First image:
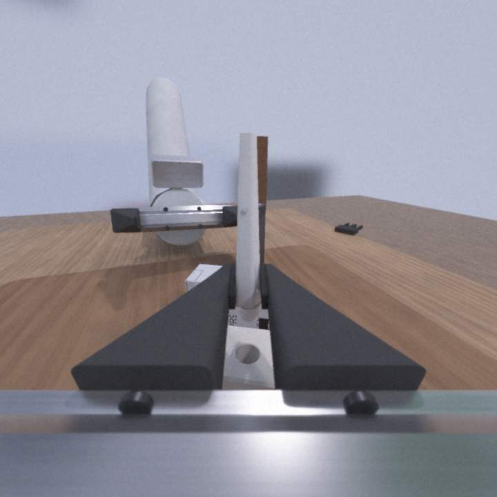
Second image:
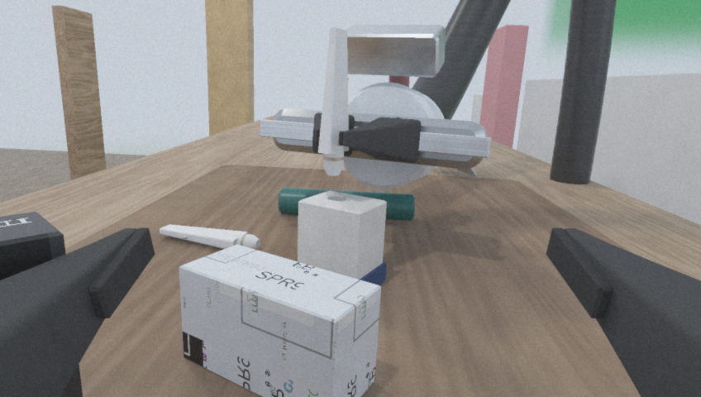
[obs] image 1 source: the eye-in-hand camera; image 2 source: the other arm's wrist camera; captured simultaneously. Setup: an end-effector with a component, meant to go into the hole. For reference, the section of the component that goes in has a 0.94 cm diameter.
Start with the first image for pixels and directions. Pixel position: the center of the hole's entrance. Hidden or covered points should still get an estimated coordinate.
[247, 352]
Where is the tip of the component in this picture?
[248, 317]
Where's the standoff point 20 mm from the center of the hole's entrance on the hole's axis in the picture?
[247, 310]
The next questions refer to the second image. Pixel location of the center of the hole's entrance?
[337, 198]
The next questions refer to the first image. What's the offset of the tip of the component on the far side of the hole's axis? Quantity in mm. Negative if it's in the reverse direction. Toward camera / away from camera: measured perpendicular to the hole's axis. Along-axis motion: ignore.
6
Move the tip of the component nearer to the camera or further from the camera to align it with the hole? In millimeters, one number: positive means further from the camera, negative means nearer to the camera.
-6
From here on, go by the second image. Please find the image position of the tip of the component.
[333, 174]
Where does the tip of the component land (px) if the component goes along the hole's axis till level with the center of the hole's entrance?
[332, 200]
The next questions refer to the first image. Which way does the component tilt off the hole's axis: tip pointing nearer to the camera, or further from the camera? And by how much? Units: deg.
0 degrees
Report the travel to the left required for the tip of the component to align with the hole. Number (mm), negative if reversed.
0
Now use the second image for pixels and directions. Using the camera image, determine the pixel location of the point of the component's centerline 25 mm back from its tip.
[335, 120]
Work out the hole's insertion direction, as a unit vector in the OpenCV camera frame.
[-0.05, 0.97, 0.25]
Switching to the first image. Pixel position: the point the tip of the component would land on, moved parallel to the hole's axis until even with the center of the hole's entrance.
[248, 342]
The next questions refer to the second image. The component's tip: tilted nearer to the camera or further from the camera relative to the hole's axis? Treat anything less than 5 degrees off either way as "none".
none
